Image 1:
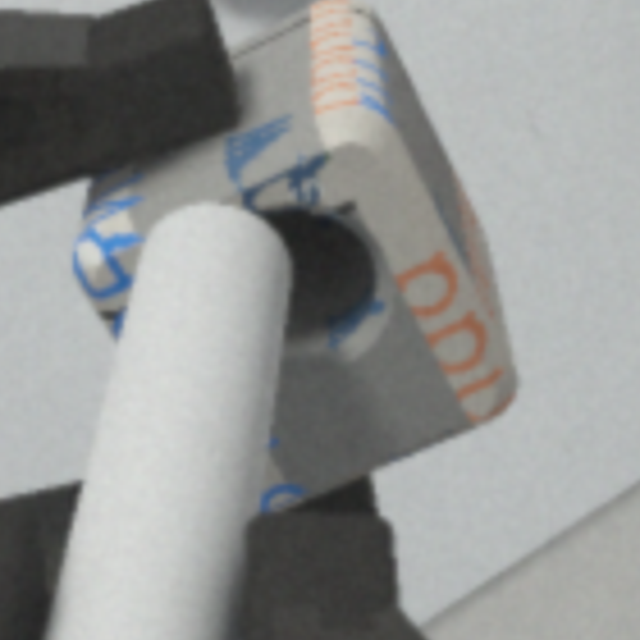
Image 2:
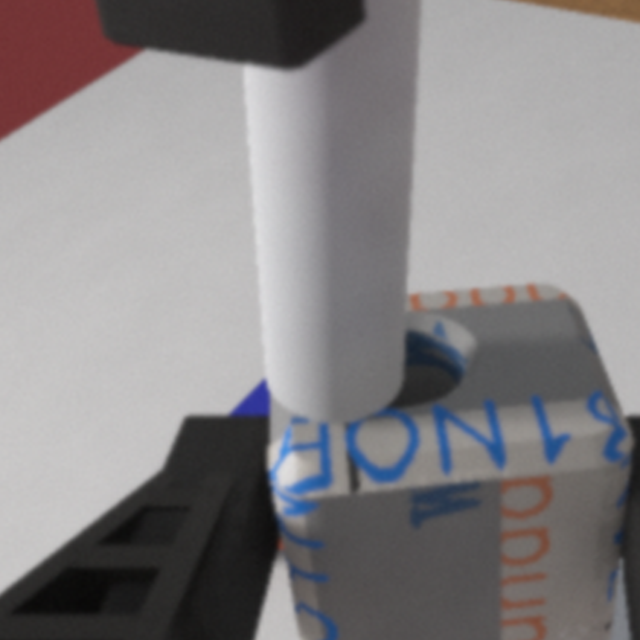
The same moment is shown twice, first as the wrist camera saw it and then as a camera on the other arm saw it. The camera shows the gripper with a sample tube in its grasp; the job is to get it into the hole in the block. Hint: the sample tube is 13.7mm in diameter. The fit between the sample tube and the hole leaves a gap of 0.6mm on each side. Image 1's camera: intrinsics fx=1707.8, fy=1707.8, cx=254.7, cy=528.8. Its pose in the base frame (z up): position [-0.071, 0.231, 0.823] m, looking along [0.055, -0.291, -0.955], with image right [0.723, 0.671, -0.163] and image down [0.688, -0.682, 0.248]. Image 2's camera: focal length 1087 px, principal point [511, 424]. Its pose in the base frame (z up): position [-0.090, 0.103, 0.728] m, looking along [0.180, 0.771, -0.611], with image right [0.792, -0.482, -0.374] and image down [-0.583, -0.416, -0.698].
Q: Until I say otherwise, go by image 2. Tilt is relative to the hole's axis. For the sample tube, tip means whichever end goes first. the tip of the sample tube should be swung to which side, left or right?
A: right
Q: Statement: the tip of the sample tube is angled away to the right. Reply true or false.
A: false
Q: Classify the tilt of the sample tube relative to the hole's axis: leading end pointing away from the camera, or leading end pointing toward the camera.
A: away
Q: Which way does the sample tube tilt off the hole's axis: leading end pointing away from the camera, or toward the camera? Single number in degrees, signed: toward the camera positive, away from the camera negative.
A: -8
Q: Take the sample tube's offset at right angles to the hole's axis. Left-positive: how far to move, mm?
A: -6 mm
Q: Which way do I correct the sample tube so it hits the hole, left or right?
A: right
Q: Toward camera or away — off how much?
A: 5 mm toward the camera.
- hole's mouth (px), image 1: [296, 292]
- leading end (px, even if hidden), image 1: [217, 262]
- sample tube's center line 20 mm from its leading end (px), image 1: [190, 400]
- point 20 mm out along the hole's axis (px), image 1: [298, 405]
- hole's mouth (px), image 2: [395, 356]
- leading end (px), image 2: [335, 380]
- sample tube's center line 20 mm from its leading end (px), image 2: [333, 219]
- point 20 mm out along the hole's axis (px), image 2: [383, 185]
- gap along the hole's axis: 1 mm
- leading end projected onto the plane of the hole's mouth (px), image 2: [336, 389]
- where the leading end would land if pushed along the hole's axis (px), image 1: [217, 257]
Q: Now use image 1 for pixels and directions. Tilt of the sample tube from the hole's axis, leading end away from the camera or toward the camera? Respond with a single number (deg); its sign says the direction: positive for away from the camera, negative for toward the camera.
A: -8
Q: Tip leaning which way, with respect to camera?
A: Toward the camera.
